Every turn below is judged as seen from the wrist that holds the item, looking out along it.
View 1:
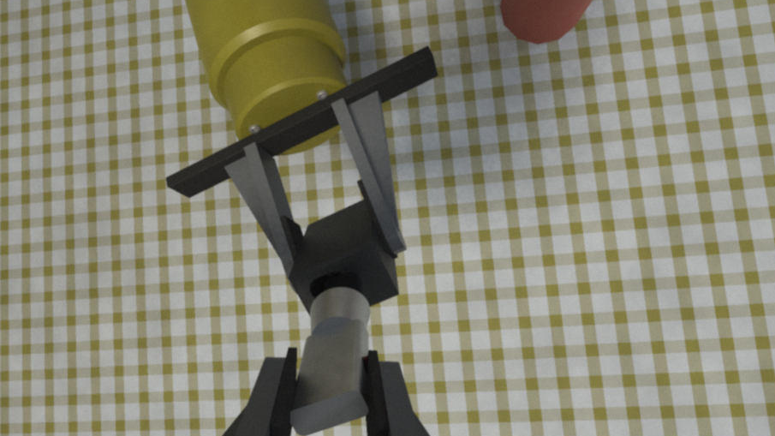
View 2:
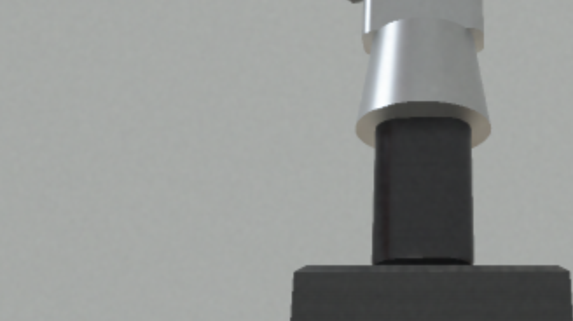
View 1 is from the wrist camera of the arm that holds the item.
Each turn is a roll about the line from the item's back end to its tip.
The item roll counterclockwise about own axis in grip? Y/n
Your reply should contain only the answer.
yes

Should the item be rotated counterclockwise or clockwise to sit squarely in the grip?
clockwise
